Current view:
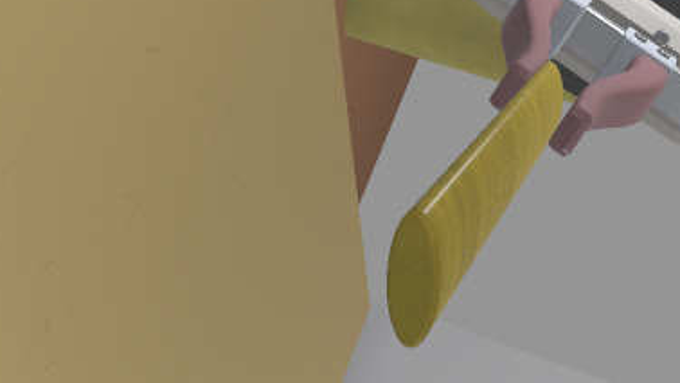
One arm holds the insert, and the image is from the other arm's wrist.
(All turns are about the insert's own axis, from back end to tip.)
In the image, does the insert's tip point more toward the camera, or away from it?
Toward
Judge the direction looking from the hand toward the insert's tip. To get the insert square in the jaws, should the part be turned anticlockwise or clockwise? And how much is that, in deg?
Anticlockwise, 30.0 degrees
